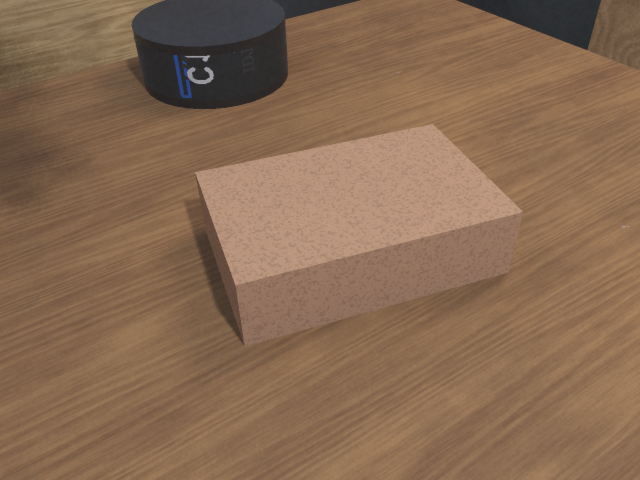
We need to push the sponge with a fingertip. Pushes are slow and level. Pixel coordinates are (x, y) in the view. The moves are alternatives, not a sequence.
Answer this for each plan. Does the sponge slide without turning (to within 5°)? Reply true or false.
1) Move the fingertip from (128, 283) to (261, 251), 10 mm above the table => true
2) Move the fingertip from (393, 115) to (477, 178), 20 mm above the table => false
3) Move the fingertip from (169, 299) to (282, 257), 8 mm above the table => true
